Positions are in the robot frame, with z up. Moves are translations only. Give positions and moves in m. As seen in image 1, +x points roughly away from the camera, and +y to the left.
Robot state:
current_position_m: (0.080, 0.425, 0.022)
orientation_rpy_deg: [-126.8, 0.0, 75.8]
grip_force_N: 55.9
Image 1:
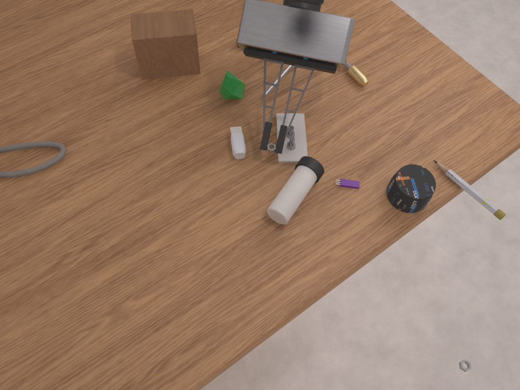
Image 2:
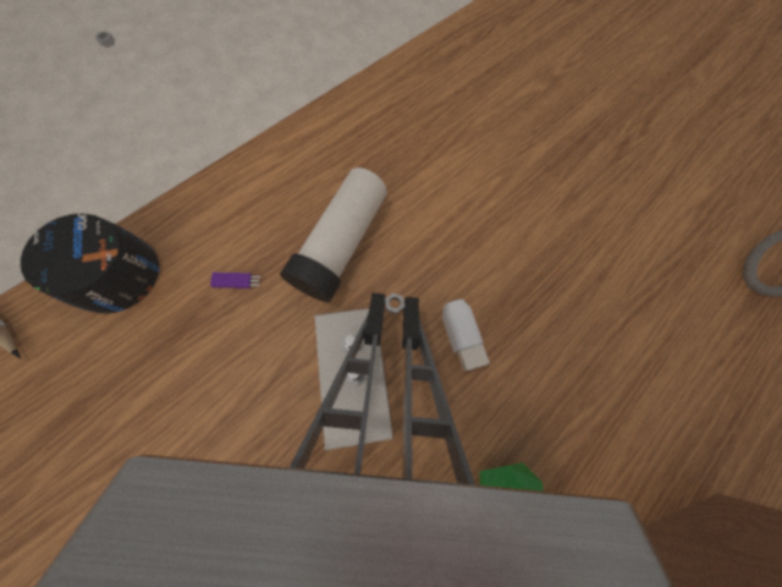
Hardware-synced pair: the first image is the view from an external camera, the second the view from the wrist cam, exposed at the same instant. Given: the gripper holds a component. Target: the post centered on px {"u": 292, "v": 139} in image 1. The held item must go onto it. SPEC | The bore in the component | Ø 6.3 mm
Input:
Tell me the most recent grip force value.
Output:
55.9 N
